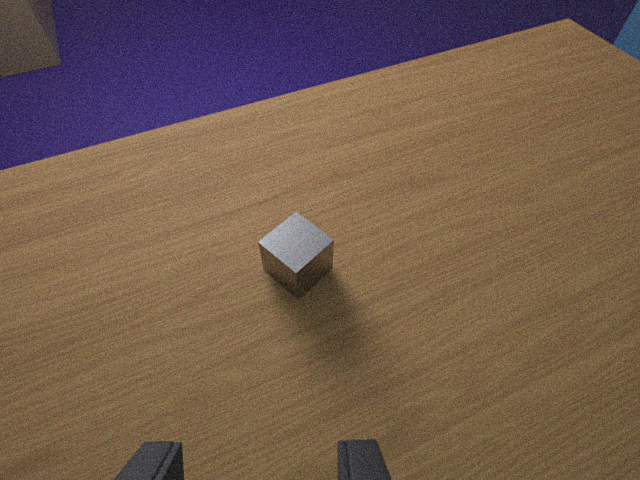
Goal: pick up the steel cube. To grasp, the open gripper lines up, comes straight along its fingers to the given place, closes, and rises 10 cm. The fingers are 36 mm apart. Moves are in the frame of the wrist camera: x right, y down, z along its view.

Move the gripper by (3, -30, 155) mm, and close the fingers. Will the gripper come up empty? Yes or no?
Yes

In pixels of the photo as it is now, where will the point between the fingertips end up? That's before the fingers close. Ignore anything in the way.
(302, 279)

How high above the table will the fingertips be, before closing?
13 mm
